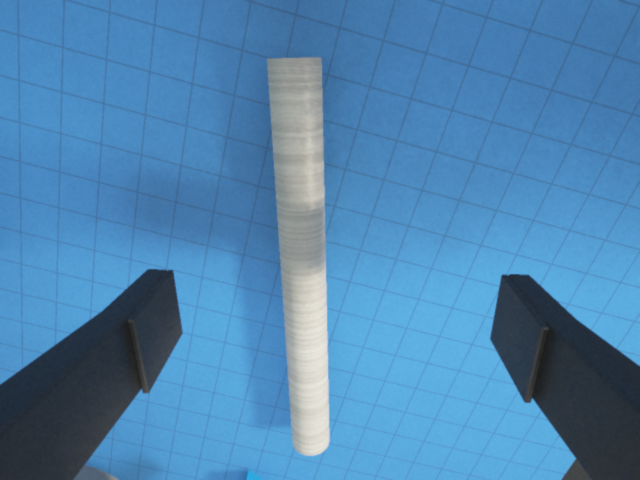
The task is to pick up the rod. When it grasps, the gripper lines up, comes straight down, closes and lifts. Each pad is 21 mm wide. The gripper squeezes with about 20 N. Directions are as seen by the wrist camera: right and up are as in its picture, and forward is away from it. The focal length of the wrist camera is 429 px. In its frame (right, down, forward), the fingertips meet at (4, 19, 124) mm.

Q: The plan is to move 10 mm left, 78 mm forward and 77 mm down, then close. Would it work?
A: Yes.

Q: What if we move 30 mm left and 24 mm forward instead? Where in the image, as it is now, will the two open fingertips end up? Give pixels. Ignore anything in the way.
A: (114, 292) and (377, 296)

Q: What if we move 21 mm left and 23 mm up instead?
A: (105, 224) and (420, 227)

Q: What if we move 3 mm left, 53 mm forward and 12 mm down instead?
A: (214, 311) and (435, 315)

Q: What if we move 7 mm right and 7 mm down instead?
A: (201, 325) and (518, 331)

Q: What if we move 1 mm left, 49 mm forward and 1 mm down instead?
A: (216, 287) and (443, 290)
